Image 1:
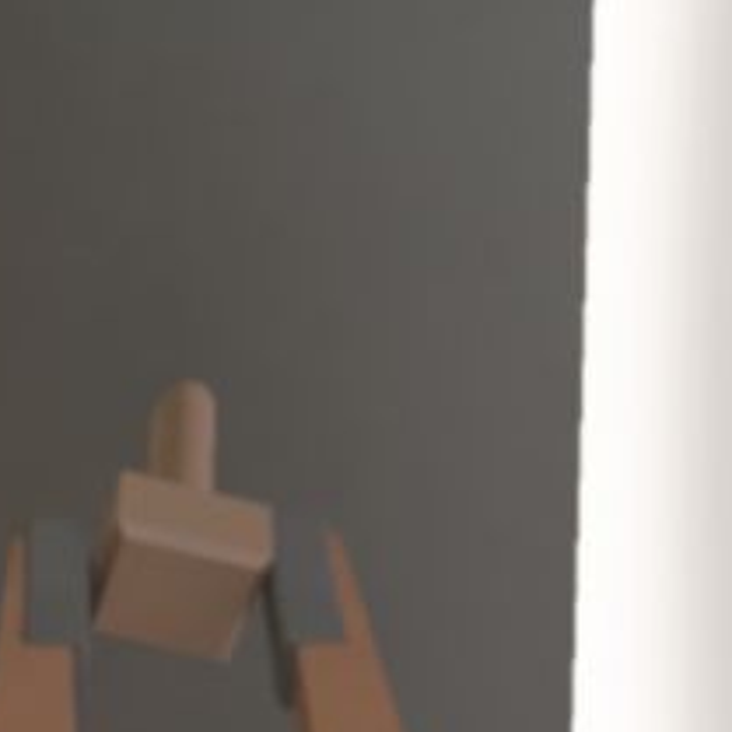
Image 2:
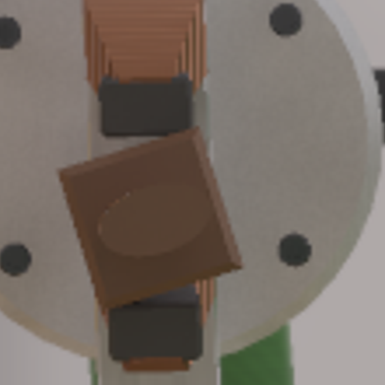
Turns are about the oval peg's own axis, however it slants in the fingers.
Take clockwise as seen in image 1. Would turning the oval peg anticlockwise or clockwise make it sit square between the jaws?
anticlockwise
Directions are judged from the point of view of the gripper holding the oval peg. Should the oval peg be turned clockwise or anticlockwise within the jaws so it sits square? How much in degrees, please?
15 degrees anticlockwise
